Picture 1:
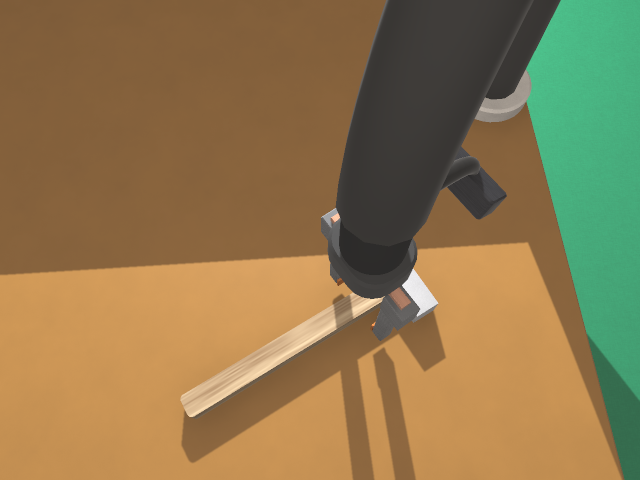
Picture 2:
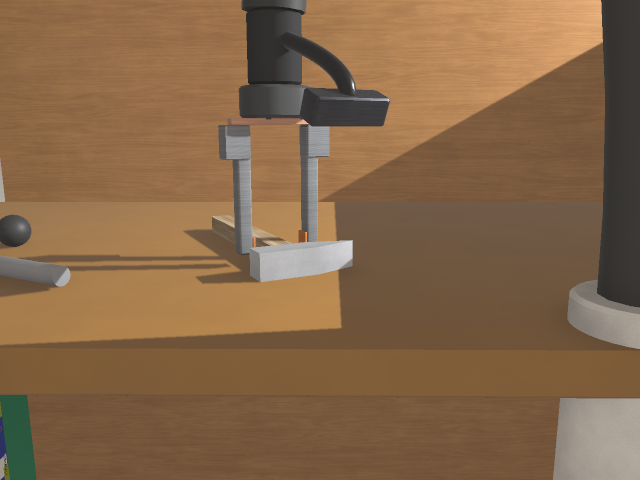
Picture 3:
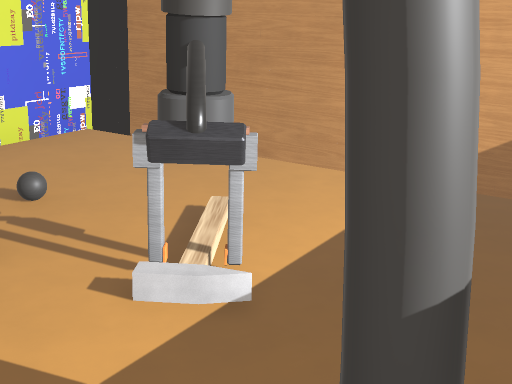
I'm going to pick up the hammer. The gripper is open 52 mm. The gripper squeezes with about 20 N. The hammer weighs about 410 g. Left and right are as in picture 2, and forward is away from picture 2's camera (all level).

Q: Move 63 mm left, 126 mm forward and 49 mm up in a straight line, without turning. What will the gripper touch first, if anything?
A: Nothing
